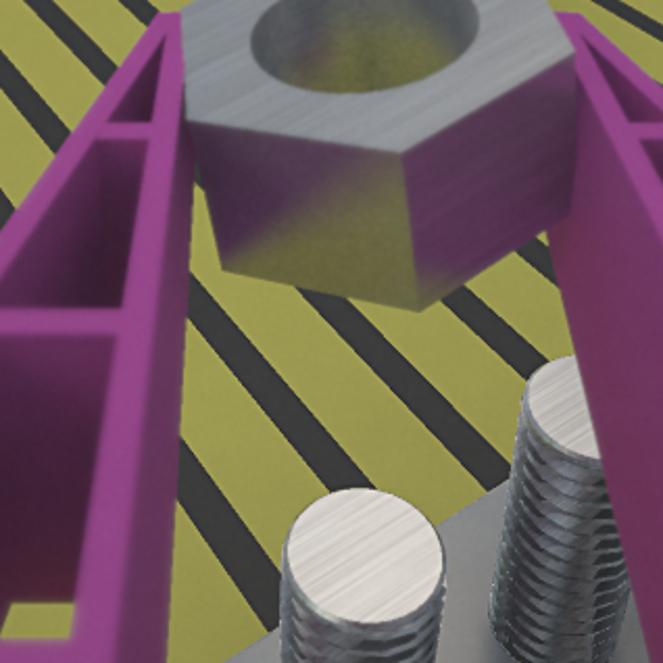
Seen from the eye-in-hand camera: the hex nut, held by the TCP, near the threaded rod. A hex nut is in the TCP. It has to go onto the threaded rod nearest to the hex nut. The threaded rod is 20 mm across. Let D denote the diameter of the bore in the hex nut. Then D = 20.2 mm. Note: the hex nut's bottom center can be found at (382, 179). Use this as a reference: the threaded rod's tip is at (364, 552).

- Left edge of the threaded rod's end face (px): (288, 543)
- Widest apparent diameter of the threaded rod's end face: 155 px
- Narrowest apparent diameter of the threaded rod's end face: 131 px
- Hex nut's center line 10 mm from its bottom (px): (371, 93)
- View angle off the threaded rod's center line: 36.4°
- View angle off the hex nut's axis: 51.5°
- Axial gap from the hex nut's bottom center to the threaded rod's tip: 54.7 mm
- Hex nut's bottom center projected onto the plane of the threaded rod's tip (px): (358, 545)
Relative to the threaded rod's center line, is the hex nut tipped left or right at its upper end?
Left
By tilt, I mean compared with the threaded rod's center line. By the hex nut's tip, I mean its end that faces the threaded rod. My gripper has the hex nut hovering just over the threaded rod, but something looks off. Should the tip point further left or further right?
Further left.
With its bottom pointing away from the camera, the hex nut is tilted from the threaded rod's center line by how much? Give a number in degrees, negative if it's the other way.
1.5
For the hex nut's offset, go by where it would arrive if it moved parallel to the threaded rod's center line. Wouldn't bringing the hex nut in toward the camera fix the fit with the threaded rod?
Yes
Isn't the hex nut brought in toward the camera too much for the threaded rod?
No
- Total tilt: 8.8°
